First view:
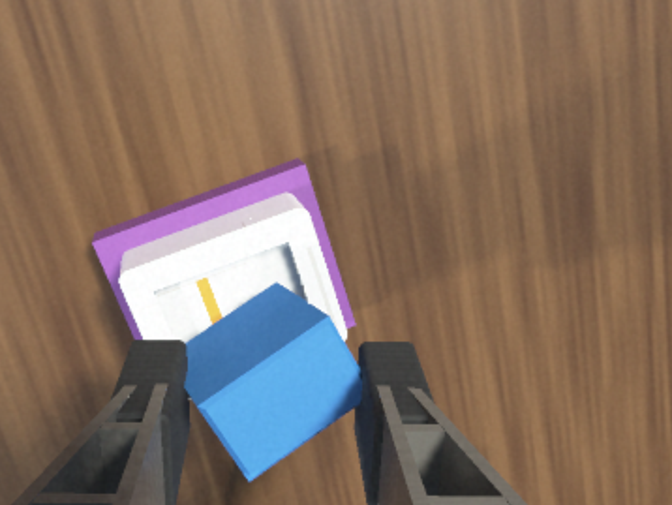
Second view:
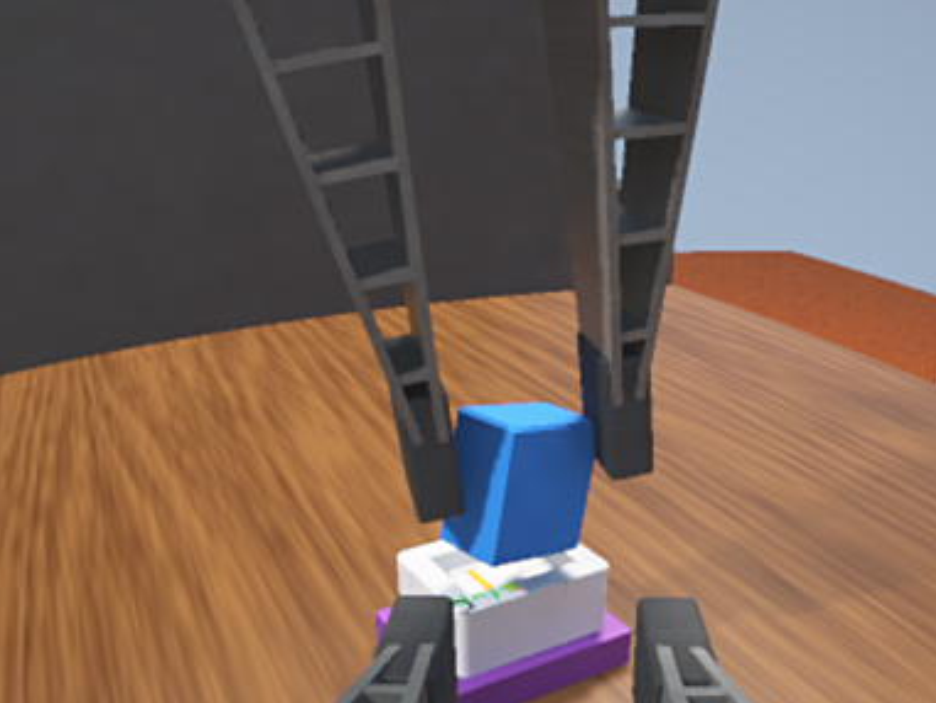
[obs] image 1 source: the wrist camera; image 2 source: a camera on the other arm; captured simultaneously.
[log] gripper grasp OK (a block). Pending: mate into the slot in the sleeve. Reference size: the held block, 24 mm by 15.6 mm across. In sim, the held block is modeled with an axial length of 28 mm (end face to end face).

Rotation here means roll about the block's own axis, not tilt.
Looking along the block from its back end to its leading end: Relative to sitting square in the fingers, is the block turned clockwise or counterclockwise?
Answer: counterclockwise
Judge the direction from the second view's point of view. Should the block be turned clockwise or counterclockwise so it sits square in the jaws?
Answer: clockwise
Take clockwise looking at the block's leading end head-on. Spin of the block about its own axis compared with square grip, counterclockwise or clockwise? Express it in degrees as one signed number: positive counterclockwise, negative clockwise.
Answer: -31
